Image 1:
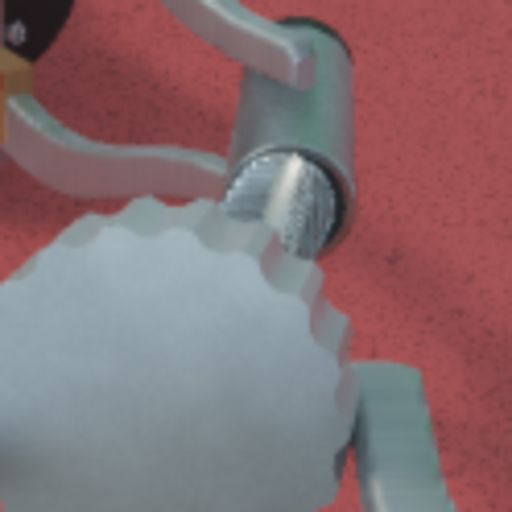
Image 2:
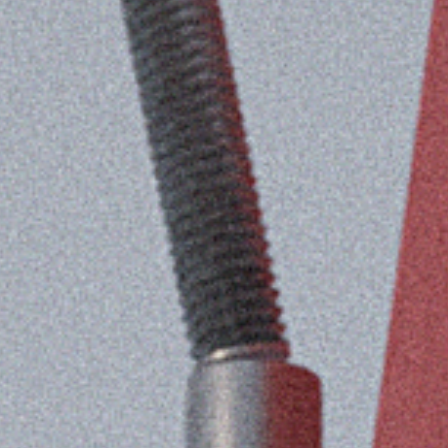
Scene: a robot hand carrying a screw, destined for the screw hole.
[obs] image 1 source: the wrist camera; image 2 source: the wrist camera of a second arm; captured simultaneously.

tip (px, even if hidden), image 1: [284, 203]
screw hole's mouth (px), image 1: [289, 206]
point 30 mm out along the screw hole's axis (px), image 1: [283, 297]
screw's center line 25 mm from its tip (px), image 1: [258, 244]
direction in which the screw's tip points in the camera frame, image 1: [0.16, -0.26, 0.95]
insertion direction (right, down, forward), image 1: [0.05, -0.44, 0.90]
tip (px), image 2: [243, 365]
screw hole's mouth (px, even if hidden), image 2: [254, 381]
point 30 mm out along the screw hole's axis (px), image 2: [252, 204]
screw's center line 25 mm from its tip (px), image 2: [212, 212]
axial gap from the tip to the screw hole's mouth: 2 mm
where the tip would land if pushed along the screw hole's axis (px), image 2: [243, 380]
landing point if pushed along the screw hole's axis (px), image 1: [284, 197]
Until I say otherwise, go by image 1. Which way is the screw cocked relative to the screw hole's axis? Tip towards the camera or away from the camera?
away
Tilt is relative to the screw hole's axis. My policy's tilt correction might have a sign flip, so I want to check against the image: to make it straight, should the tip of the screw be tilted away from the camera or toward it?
The tip should be tilted toward the camera.
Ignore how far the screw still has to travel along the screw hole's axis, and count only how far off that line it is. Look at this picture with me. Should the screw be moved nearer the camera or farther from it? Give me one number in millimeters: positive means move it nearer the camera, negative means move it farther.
-2 mm
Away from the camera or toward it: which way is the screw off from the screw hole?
toward
